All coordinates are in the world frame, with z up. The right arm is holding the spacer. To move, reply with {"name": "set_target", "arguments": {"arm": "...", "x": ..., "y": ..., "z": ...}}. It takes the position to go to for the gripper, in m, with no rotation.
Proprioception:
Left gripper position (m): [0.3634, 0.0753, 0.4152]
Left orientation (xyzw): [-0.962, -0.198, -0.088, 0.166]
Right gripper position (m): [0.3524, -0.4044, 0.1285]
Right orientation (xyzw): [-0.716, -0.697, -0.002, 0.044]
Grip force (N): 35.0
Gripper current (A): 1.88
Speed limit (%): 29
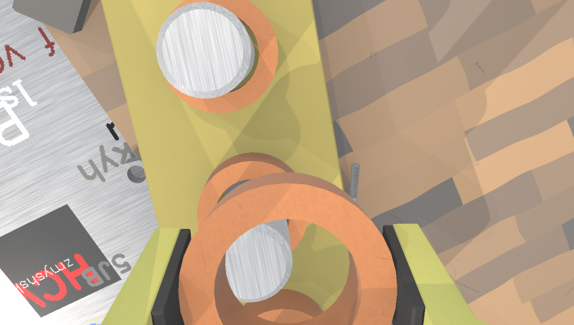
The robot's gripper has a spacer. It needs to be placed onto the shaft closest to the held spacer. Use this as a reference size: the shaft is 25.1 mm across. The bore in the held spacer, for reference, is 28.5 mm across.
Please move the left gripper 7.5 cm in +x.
{"name": "set_target", "arguments": {"arm": "left", "x": 0.4384, "y": 0.0753, "z": 0.4152}}
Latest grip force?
35.0 N
